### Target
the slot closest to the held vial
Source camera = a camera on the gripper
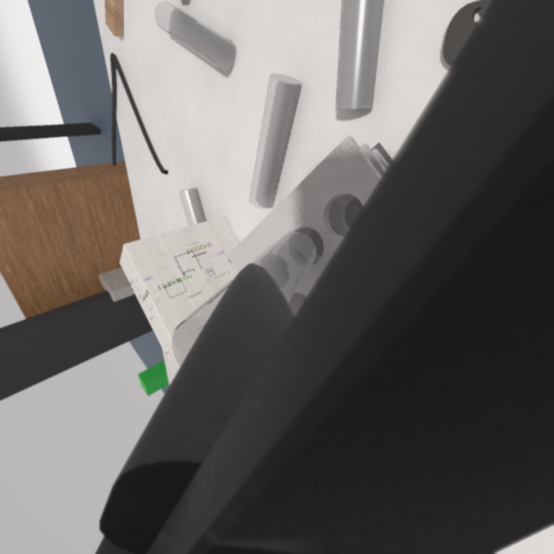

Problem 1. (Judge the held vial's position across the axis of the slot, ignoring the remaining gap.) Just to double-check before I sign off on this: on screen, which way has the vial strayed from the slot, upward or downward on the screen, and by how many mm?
Downward, 0.9 mm
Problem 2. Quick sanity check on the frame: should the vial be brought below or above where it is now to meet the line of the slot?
Above
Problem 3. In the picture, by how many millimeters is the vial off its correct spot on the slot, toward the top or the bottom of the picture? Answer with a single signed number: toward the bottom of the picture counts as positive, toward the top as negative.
+0.9 mm
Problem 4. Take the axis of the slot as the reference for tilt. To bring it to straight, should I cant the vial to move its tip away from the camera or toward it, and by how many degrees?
Tip toward the camera, 13.2°
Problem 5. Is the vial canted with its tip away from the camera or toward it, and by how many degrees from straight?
Tip away from the camera, 13.2°
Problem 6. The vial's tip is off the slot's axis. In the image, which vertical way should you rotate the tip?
Down
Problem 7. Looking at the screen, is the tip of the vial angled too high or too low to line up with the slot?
Too high
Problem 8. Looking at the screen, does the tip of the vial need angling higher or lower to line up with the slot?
Lower
